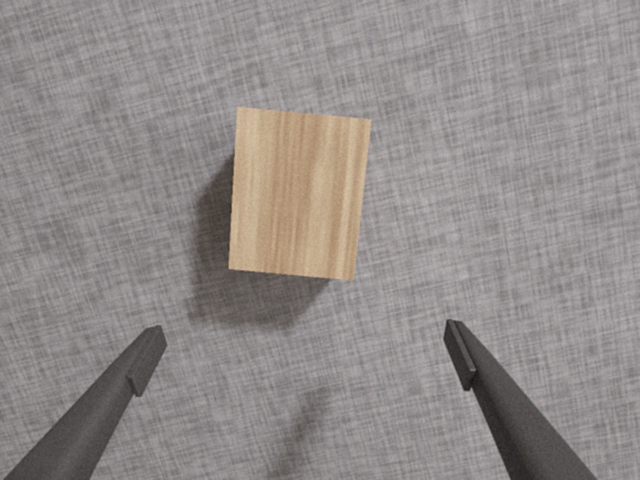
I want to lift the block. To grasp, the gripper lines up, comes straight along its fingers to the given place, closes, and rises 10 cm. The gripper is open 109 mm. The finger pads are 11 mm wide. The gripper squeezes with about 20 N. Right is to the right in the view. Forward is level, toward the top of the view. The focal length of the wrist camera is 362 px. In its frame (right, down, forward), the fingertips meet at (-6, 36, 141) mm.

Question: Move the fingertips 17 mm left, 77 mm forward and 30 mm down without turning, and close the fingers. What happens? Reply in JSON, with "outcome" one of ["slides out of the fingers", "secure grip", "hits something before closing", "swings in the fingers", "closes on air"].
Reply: {"outcome": "secure grip"}

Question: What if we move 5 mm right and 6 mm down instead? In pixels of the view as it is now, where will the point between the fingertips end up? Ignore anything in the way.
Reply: (317, 325)

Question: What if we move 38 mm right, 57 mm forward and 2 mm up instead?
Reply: (408, 182)

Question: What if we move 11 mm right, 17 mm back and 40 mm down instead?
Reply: (331, 332)

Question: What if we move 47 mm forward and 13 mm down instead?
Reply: (304, 208)

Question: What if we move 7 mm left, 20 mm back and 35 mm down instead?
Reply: (293, 341)
